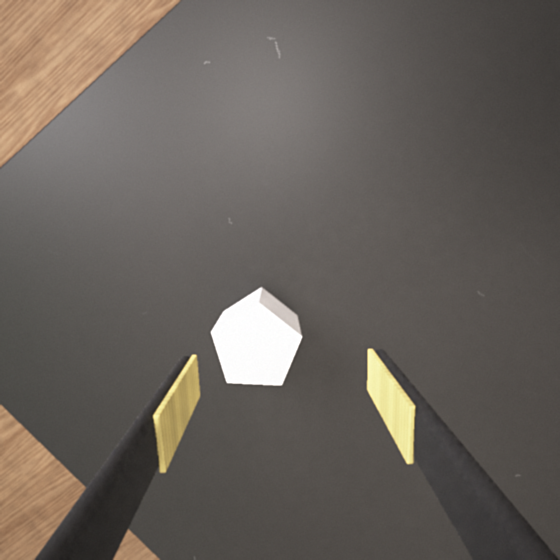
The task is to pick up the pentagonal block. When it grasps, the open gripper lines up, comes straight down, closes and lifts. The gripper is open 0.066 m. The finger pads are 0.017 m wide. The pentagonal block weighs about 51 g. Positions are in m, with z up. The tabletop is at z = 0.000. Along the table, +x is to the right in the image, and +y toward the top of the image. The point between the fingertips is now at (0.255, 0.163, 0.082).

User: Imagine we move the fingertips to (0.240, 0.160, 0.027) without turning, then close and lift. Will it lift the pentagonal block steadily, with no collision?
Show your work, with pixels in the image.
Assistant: Open fingertips: (194, 335) and (313, 331)
Their height above the table: 0.027 m
Way in: clear.
The fingers overlap it by 0.013 m from their tips.
Width at the pads: 0.046 m
Once gripped, the pads press on it head-on.
Weight: about 51 g
Center of mass: (258, 335), 0.004 m horizontally from the middle of where it's gripped
The pads can hold that.
Answer: Yes

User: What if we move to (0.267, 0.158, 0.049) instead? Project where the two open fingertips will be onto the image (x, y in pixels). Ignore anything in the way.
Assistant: (238, 354) and (372, 349)

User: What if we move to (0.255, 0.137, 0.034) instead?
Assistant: (221, 379) and (341, 375)

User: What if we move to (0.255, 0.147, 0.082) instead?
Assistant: (200, 411) and (365, 406)
